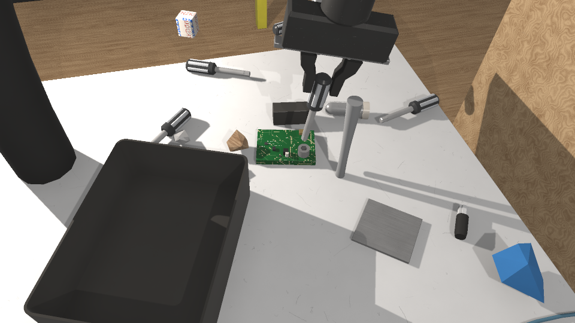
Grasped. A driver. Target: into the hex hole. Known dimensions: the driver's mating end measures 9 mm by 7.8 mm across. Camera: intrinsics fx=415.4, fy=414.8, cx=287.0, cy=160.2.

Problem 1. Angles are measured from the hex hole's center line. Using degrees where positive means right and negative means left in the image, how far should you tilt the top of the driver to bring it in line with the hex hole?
-8.7°
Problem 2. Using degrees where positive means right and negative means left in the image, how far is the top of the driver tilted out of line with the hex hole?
8.7°
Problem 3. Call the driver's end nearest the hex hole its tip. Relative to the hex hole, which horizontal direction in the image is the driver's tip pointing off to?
Left
